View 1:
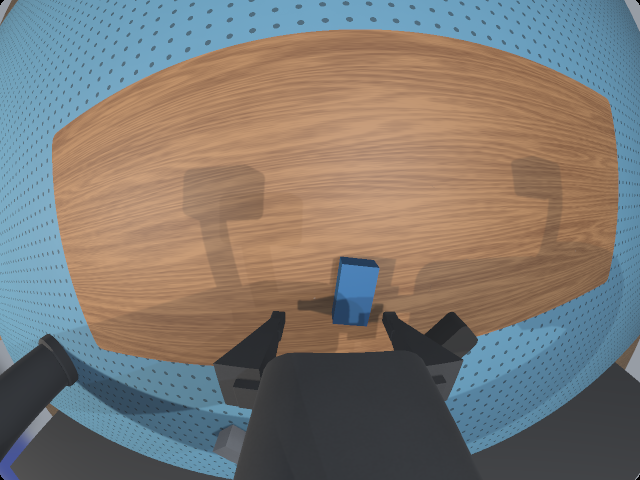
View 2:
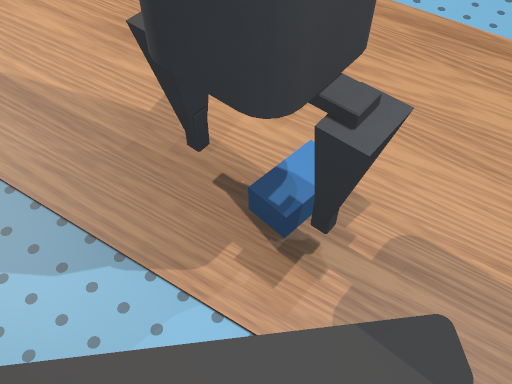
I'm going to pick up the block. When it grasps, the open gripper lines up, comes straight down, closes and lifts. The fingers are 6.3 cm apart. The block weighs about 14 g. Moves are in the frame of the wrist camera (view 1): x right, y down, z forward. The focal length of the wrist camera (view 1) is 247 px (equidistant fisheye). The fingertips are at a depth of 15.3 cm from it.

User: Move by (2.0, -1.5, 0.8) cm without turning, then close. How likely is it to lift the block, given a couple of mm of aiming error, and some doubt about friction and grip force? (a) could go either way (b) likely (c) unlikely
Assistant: b
